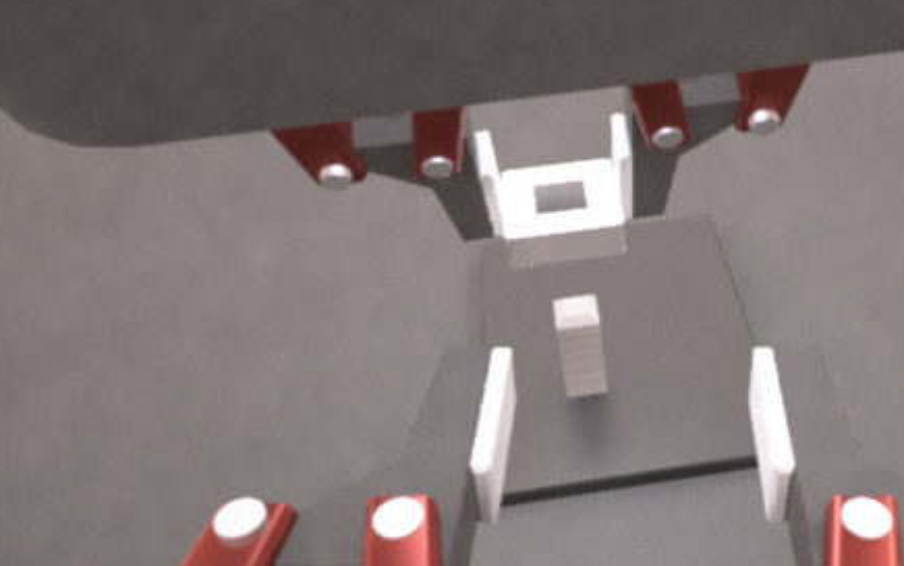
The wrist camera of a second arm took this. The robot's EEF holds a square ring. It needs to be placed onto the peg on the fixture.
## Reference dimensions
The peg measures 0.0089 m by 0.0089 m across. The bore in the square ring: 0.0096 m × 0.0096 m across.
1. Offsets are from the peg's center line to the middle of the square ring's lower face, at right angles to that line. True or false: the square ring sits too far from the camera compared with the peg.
False

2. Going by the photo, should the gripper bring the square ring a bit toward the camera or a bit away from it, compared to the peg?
A bit away from the camera, 5.2 mm.
